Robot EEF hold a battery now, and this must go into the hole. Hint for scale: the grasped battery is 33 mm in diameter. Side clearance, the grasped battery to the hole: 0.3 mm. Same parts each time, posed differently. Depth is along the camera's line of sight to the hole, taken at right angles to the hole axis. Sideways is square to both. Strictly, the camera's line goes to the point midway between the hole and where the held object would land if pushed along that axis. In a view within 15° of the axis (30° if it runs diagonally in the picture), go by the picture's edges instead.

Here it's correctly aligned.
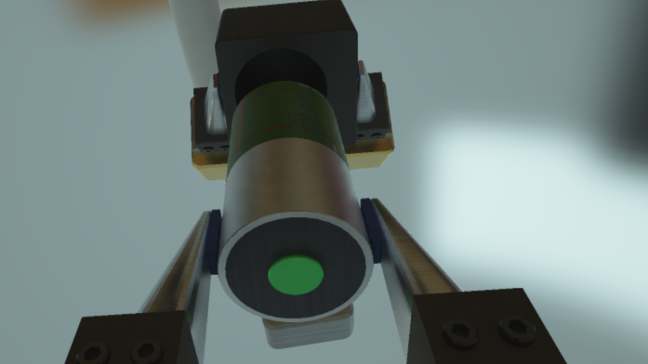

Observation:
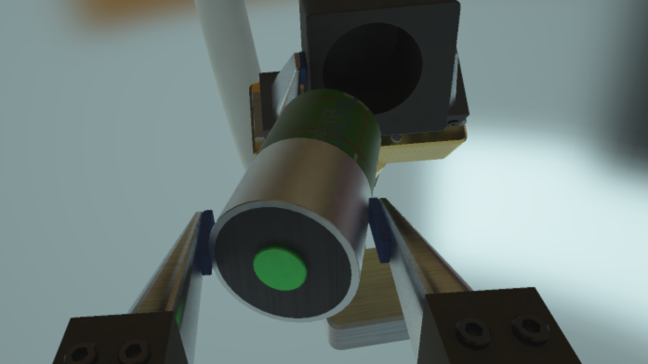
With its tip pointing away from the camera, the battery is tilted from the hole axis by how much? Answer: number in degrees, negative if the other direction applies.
9
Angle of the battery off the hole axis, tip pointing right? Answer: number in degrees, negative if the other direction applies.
14
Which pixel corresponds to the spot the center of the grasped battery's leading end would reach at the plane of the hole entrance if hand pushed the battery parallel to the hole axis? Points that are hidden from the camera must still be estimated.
[320, 107]
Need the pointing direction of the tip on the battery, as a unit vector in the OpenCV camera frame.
[0.27, -0.45, 0.85]
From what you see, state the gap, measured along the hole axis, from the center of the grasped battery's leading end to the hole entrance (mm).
20 mm
